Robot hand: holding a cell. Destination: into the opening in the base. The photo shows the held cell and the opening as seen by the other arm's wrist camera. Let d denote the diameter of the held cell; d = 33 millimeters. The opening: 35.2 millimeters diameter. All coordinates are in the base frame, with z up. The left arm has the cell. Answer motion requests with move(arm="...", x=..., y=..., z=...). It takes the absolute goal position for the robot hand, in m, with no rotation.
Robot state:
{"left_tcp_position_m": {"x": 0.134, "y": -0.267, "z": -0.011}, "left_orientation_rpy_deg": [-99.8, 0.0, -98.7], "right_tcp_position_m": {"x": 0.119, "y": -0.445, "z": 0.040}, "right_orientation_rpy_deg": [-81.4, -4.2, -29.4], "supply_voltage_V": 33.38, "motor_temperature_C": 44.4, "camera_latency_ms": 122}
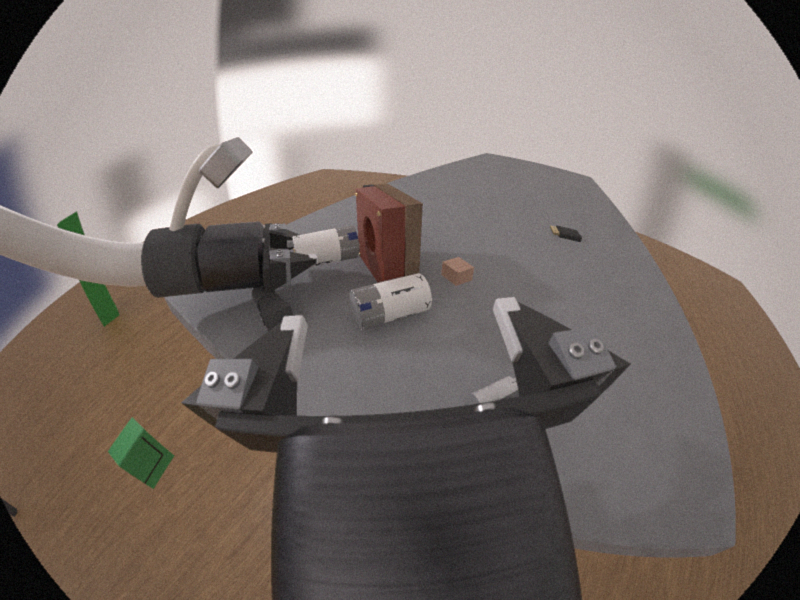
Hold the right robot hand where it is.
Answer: move(arm="right", x=0.119, y=-0.445, z=0.040)
